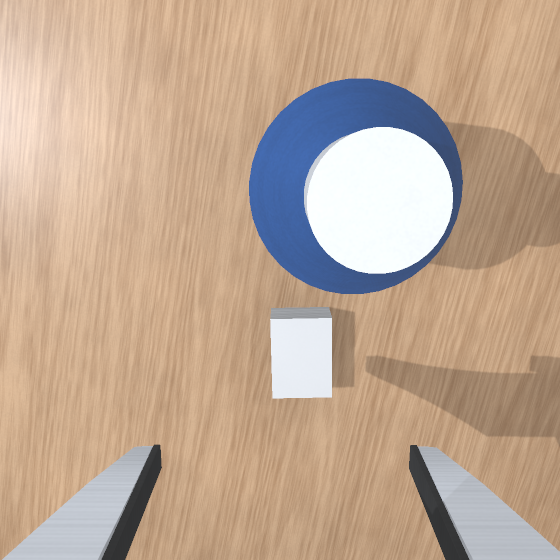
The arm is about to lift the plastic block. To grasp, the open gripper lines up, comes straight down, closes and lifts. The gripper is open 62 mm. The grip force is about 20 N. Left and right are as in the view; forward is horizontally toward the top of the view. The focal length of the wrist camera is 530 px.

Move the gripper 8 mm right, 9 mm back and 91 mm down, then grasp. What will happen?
It's held firmly, and lifts cleanly.
